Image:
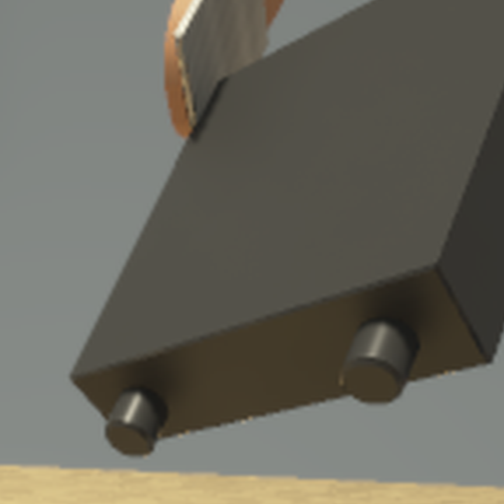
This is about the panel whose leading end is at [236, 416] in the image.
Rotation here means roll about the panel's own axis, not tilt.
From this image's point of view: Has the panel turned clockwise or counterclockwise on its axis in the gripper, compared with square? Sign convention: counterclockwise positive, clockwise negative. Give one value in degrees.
25
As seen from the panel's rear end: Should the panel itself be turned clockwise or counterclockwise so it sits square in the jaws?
Counterclockwise
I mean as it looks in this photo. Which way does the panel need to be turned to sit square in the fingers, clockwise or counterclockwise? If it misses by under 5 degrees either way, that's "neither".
Clockwise
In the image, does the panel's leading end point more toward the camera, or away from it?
Toward
